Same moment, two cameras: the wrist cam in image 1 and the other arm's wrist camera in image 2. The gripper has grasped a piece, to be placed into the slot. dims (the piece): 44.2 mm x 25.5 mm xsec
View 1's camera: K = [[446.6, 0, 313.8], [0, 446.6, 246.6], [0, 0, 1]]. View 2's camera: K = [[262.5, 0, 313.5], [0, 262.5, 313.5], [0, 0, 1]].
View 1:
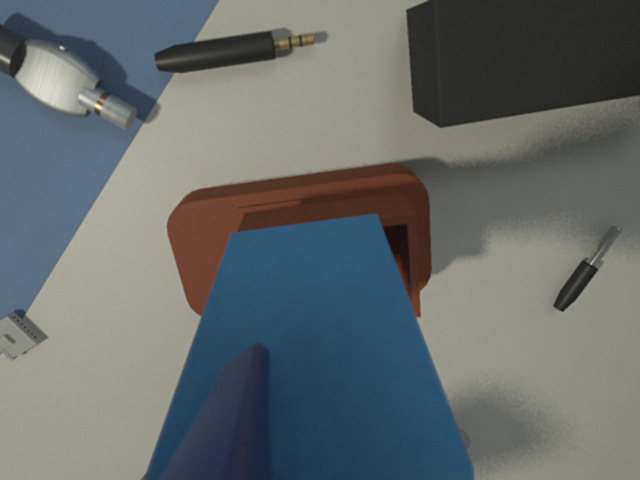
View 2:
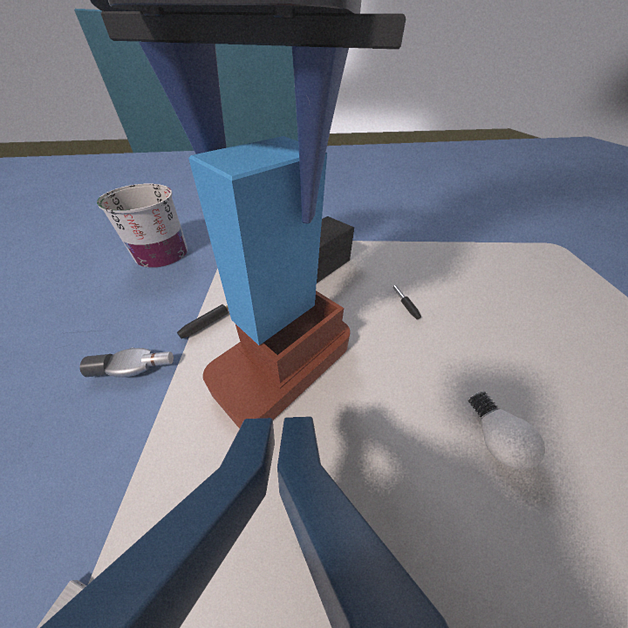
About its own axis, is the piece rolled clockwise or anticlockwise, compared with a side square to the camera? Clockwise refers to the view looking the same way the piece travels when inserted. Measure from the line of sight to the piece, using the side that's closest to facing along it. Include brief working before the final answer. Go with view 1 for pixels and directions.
Across its tip, its midline runs from (242, 267) to (376, 250)
Square to the camera, that would run from (241, 260) to (376, 257)
So it's rolled about 7° anticlockwise
Answer: Anticlockwise
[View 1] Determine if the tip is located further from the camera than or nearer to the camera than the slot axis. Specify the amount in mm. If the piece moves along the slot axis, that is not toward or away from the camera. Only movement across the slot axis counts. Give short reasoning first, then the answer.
View 1: tip at (309, 259), slot at (331, 278)
View 2: tip at (274, 313), slot at (291, 316)
Let g be the gap along the axis, d the offset away from view 1's camera, and s the offset to the right in view 1
s ≈ -6.9 mm
In view 1 it looks -6.9 mm out along the axis: 0.47 g + 0.88 d + 0.04 s = -6.9
In view 2 it looks 2.1 mm out along the axis: 0.69 g - 0.58 d + 0.42 s = 2.1
Solving: g = 0.6 mm, d = -7.9 mm
Answer: Nearer, 7.9 mm
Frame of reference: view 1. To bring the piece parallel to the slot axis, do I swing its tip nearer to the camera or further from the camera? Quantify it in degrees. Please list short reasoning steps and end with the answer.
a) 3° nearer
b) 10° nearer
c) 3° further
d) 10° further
If it were straight, the piece would be seen about 25° from end-on
It's seen about 28° from end-on
Its tail end leans 28 - 25 = 3° further from the camera, so its tip points nearer to the camera
Answer: c
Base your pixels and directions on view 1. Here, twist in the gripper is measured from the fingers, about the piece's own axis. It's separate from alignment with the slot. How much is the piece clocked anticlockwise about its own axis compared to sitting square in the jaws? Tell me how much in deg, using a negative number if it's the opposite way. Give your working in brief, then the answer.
Across its tip, its midline runs from (242, 267) to (376, 250)
Square in the fingers, that would run from (257, 293) to (365, 221)
So it's rolled about 29° clockwise
Answer: -29
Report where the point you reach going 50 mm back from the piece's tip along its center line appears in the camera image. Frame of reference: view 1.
(311, 369)
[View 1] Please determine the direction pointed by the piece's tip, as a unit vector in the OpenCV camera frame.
[-0.02, -0.45, 0.89]
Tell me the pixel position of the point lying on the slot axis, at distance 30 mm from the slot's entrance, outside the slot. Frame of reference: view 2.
(289, 276)
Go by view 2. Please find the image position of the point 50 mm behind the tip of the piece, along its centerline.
(269, 241)
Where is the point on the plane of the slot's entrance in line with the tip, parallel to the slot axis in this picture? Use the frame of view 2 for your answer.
(274, 314)
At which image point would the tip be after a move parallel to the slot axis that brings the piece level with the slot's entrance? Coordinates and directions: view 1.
(309, 258)
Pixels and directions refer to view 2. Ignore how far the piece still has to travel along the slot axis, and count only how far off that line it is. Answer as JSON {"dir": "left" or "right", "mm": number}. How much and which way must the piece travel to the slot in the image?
{"dir": "right", "mm": 10.1}
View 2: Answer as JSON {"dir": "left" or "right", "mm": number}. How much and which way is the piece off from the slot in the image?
{"dir": "left", "mm": 10.1}
